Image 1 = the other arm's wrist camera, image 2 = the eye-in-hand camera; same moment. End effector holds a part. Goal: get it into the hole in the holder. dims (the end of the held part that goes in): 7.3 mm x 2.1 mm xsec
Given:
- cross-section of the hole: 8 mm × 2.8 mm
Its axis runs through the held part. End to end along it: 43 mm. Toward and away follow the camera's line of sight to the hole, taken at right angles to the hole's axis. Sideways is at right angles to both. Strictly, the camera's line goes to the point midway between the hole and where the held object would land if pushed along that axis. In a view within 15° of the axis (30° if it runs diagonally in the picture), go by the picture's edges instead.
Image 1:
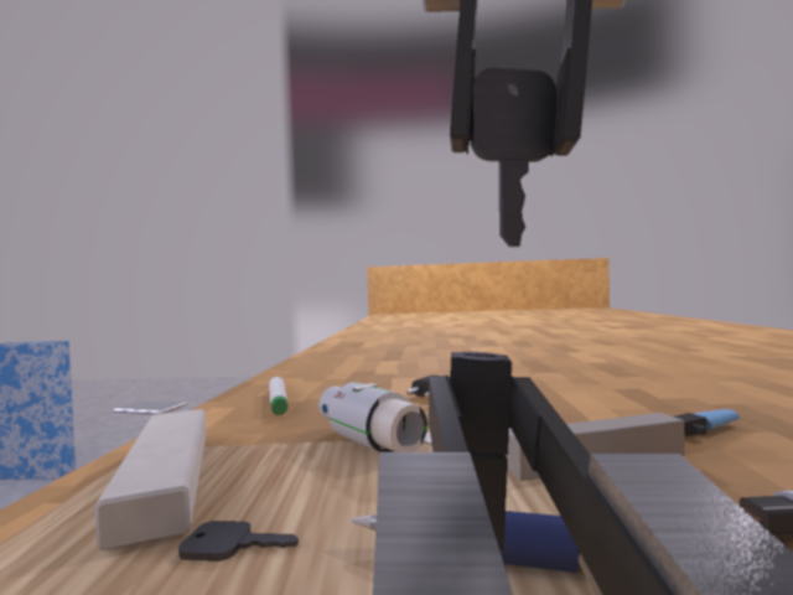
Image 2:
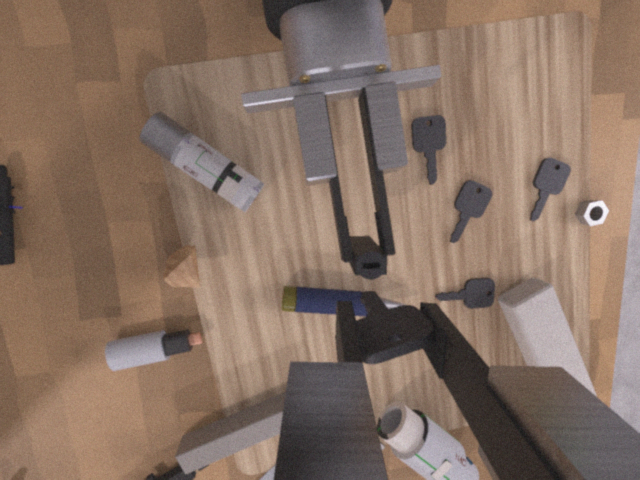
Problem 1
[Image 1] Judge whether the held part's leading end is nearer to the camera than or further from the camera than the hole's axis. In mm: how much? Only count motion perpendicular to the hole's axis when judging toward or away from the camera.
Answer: 3.8 mm further
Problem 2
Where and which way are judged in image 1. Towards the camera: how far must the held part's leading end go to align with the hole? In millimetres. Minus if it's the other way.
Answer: 3.8
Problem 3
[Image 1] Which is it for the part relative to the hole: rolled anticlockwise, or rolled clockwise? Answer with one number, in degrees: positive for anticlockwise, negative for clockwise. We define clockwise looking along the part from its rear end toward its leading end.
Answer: 17
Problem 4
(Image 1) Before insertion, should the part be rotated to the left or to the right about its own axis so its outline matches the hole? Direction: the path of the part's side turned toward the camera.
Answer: Left
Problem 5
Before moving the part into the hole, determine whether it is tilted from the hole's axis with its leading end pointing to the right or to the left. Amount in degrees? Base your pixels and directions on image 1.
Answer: 3 degrees right
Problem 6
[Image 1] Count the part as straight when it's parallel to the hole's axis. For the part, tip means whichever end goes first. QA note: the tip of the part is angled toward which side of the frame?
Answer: Right
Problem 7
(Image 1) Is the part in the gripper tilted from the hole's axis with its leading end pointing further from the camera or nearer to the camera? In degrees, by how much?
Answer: 1 degree further
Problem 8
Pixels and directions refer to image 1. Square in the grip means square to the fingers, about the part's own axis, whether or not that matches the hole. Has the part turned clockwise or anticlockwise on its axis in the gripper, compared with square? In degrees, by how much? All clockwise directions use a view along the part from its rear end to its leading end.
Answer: 19 degrees anticlockwise
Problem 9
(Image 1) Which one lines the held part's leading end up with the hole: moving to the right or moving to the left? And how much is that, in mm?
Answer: 7.2 mm left
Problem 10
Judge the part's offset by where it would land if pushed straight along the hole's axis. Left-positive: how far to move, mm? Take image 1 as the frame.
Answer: 7.2 mm
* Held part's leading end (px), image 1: [514, 246]
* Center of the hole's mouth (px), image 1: [480, 355]
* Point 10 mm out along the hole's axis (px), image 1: [481, 315]
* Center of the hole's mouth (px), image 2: [371, 265]
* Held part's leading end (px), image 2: [364, 294]
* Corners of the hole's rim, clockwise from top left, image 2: [362, 262], [380, 262], [380, 268], [362, 268]
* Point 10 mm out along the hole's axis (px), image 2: [375, 272]
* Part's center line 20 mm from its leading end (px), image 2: [378, 314]
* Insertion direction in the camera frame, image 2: [-0.04, -0.20, 0.98]
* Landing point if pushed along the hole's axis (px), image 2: [354, 272]
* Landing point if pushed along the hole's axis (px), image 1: [509, 355]
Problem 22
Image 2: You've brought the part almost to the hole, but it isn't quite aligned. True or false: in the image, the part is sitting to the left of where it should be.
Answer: True
